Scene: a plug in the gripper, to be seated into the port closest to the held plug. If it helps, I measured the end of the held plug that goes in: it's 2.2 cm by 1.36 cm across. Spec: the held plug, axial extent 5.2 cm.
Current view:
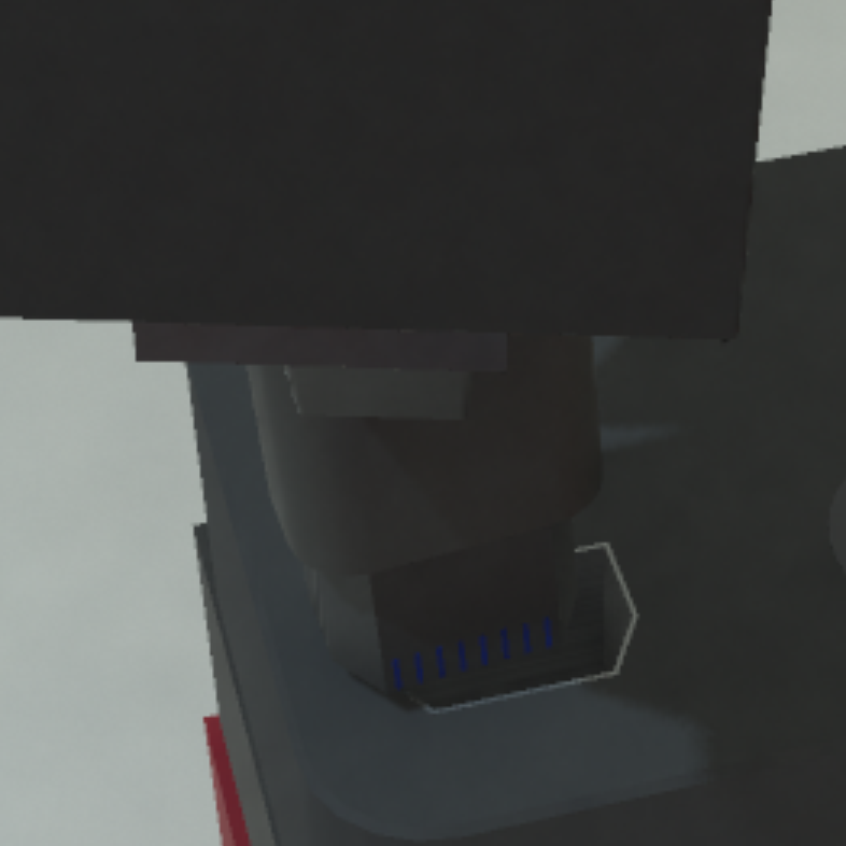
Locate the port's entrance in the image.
x=502, y=630
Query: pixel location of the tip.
x=452, y=618
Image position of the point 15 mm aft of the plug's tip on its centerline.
x=435, y=489
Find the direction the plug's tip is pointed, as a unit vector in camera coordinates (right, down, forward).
[0.08, 0.76, 0.65]
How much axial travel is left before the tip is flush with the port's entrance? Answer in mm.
3 mm
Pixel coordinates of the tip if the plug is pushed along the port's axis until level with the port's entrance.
x=453, y=640
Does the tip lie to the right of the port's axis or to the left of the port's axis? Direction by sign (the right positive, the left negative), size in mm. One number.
-4
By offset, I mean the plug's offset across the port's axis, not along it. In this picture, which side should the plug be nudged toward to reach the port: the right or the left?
It should be nudged toward the right.
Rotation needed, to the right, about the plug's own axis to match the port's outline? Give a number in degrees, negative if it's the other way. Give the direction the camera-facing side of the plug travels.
-3
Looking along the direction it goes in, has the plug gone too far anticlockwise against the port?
Yes
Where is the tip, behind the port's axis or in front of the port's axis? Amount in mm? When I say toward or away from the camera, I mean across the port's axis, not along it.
1 mm in front
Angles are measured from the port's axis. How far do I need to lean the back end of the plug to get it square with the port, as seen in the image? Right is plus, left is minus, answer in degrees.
3°
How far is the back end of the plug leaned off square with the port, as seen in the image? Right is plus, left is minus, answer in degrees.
-3°
